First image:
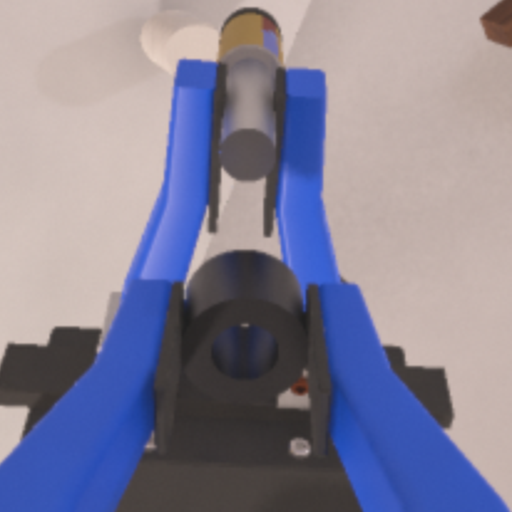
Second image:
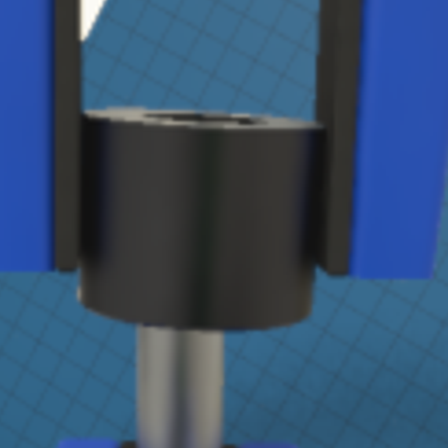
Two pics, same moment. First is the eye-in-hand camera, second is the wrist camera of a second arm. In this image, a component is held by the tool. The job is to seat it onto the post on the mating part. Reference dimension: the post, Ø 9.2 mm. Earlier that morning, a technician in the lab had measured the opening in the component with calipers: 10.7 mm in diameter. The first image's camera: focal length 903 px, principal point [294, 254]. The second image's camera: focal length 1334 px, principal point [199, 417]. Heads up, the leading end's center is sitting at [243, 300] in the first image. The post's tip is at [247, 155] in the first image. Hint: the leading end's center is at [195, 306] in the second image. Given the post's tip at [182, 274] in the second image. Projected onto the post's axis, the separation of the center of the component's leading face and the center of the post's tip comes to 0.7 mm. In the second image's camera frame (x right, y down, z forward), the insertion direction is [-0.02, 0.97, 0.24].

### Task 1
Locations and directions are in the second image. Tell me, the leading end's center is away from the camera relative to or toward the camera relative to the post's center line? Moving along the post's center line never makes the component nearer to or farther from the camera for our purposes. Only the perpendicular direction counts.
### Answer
toward

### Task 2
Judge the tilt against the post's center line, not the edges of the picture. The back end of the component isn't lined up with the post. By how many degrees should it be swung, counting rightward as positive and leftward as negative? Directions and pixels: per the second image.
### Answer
-2°
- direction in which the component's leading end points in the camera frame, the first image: [-0.06, -0.48, 0.88]
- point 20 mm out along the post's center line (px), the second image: [187, 80]
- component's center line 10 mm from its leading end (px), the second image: [201, 190]
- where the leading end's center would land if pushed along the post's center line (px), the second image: [194, 314]
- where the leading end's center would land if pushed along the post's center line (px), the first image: [243, 298]

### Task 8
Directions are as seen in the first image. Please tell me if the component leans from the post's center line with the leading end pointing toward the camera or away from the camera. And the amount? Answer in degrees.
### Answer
toward, 3°
